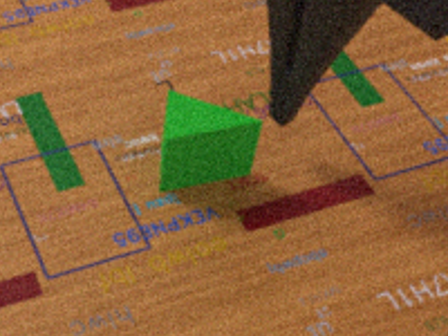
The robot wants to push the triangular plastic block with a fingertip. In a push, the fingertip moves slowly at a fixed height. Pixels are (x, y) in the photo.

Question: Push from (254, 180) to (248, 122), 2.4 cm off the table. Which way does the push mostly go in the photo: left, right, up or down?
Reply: up

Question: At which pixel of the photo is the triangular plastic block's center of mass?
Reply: (194, 144)

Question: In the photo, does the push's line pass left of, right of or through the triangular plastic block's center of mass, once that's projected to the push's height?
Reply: Right of it

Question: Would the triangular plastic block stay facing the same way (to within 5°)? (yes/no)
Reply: no
